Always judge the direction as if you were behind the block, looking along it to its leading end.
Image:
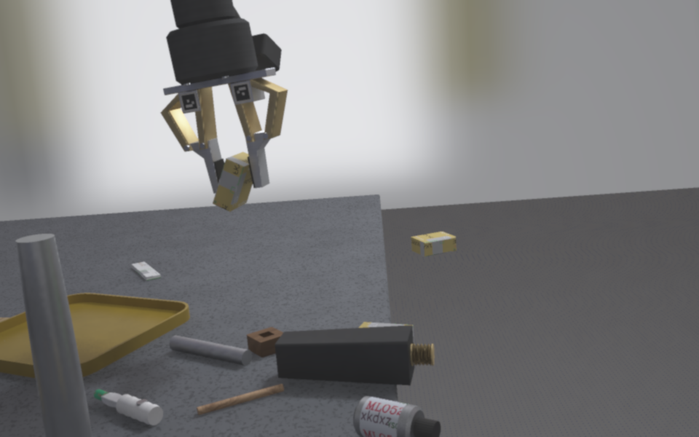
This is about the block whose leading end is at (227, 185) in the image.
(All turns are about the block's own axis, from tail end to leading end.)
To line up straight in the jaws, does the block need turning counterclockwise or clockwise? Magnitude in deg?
clockwise, 31 degrees
